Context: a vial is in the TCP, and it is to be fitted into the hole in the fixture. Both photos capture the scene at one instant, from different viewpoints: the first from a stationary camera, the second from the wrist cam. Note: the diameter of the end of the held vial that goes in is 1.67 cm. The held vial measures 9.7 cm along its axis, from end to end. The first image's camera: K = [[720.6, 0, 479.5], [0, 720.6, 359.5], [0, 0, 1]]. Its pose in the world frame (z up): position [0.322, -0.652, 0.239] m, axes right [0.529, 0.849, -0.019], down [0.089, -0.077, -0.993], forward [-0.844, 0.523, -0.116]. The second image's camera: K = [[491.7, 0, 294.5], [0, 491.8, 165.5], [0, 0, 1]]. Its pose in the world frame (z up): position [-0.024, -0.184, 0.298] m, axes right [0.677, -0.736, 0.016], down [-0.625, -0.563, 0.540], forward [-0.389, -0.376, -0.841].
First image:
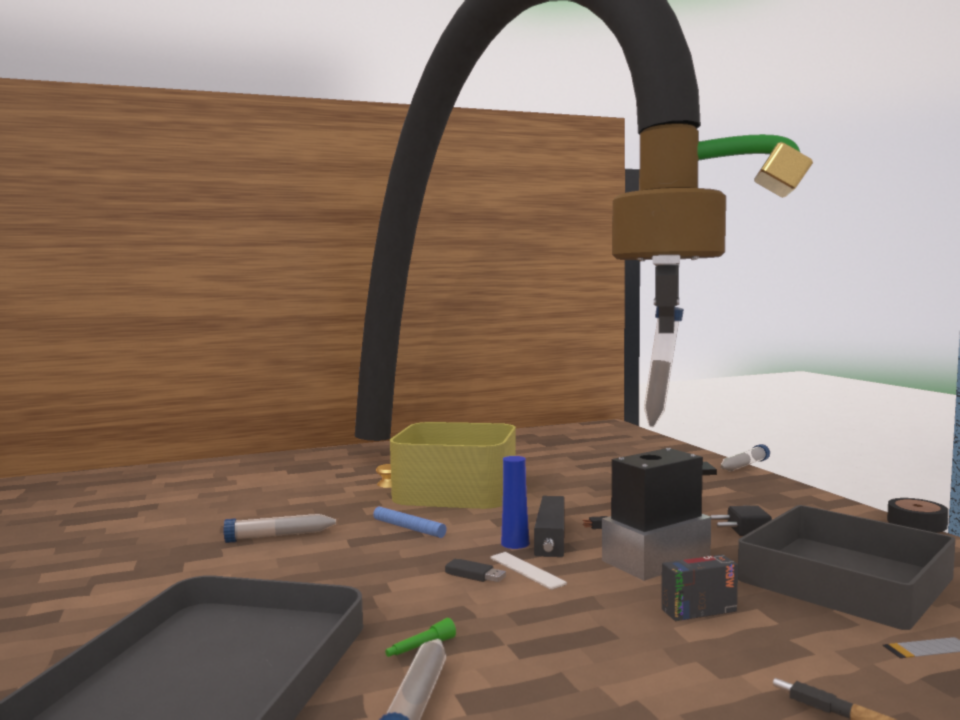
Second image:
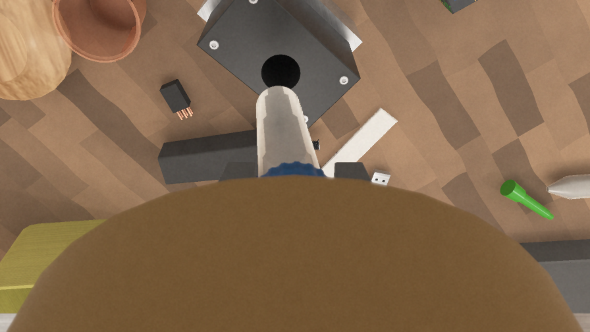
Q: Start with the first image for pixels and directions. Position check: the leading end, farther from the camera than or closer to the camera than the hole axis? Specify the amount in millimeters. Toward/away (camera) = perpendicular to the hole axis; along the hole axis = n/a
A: farther, 1.6 mm
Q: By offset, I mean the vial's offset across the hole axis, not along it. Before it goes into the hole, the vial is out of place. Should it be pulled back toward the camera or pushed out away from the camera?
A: Pulled back
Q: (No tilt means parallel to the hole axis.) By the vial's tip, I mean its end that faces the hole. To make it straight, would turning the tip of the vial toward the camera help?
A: Yes
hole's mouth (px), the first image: (650, 457)
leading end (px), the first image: (651, 426)
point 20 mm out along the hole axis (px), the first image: (650, 433)
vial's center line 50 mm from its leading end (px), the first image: (660, 366)
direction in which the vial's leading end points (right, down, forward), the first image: [-0.10, 0.97, 0.22]
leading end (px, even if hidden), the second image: (276, 96)
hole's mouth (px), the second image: (280, 73)
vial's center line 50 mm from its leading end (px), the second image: (283, 142)
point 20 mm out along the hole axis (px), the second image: (280, 91)
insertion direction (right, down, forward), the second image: [-0.02, -0.54, 0.84]
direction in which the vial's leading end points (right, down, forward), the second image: [-0.08, -0.42, 0.91]
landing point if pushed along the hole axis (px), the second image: (277, 72)
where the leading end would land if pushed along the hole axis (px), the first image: (651, 456)
